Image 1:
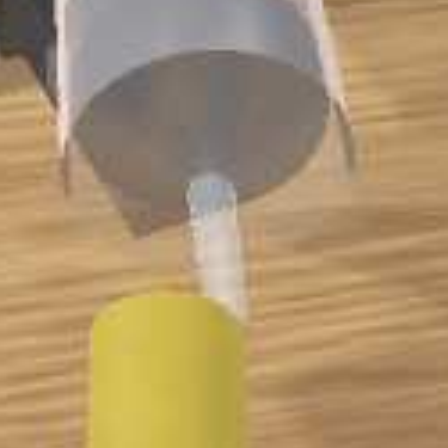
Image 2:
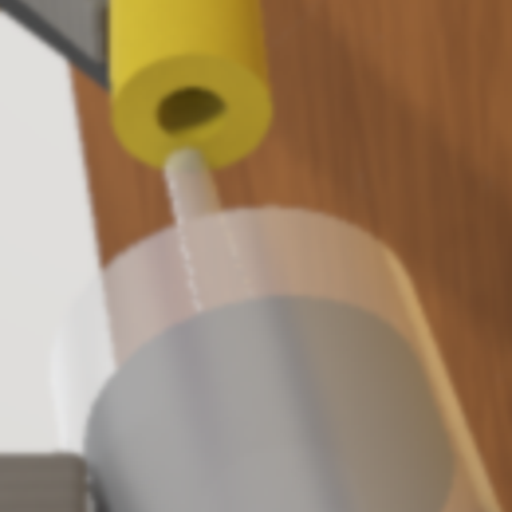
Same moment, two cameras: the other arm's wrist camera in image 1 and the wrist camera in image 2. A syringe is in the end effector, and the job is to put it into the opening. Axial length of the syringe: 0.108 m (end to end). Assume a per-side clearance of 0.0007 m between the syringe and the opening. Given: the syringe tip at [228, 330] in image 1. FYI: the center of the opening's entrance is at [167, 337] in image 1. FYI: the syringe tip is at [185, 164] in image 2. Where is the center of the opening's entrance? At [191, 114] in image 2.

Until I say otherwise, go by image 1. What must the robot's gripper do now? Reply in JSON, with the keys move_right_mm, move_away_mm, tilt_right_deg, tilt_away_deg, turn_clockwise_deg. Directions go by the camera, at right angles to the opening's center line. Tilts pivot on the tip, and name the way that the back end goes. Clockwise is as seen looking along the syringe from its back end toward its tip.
{"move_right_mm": -4.5, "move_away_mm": 0.2, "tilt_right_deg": 4, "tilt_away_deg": -8, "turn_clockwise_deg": 0}
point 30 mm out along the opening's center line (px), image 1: [164, 47]
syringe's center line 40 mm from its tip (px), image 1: [187, 10]
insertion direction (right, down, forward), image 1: [-0.06, 0.73, -0.68]
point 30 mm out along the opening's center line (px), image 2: [212, 465]
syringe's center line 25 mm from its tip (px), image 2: [257, 428]
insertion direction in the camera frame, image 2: [-0.05, -0.59, 0.81]
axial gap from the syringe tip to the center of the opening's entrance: 0.4 mm
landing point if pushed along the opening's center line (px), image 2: [185, 160]
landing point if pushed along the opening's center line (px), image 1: [228, 335]
